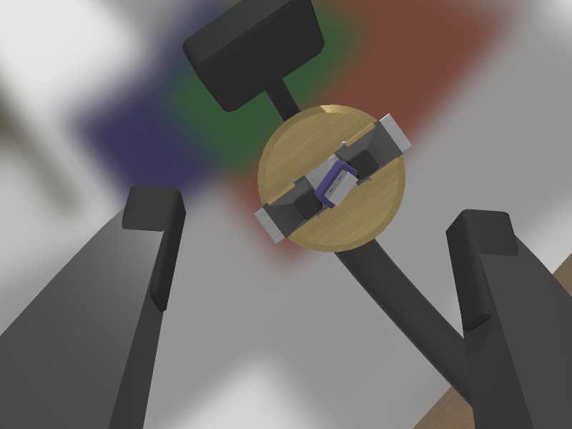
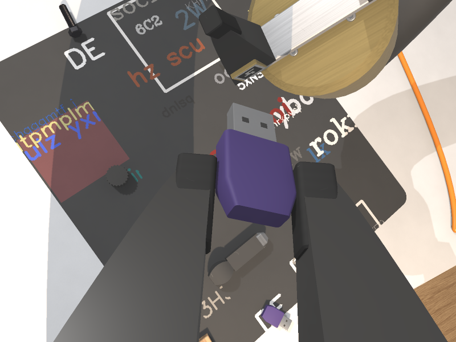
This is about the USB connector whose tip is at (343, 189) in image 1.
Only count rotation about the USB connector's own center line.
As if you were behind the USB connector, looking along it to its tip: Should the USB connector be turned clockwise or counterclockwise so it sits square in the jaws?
Counterclockwise
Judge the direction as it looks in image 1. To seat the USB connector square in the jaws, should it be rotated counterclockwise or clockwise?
Clockwise
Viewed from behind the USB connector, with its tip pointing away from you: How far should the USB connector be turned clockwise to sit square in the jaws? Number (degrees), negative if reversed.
-18
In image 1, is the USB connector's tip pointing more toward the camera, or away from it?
Toward
